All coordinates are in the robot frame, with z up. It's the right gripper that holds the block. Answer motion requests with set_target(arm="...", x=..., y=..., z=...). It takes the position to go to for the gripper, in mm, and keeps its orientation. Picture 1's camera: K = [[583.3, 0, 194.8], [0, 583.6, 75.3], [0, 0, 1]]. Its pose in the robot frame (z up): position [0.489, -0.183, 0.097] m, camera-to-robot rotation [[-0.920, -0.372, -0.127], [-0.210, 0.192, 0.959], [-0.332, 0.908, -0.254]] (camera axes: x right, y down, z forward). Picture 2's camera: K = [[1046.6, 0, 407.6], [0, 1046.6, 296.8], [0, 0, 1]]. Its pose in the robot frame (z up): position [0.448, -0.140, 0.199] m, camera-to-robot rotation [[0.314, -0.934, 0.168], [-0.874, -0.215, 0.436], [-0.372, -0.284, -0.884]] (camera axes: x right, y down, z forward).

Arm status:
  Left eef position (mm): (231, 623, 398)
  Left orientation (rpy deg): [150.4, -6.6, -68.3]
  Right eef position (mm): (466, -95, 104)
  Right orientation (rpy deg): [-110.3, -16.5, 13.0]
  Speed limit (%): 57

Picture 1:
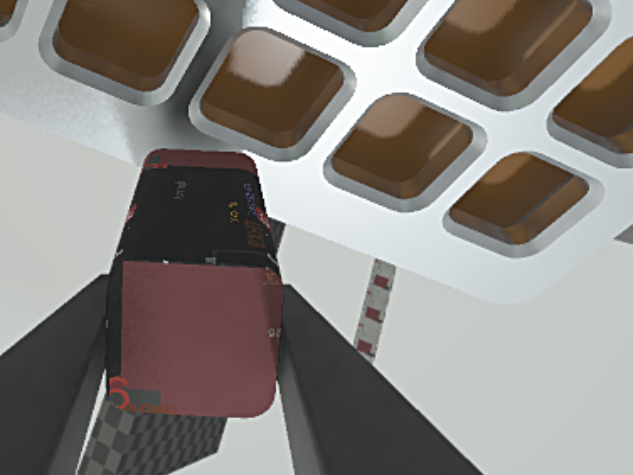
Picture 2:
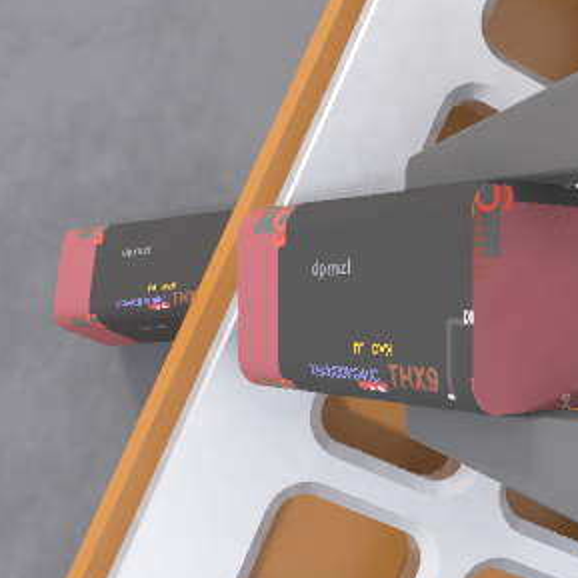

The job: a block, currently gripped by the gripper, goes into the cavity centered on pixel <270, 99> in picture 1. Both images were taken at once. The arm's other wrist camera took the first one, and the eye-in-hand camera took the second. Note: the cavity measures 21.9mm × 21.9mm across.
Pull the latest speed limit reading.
57%

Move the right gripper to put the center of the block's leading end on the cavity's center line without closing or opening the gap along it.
set_target(arm="right", x=460, y=-110, z=90)
